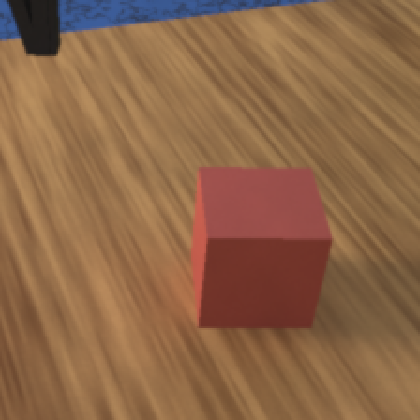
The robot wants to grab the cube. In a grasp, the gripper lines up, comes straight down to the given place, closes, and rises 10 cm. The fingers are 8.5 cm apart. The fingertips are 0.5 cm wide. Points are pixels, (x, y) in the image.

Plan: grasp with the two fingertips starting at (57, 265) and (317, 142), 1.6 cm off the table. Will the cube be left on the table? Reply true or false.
true
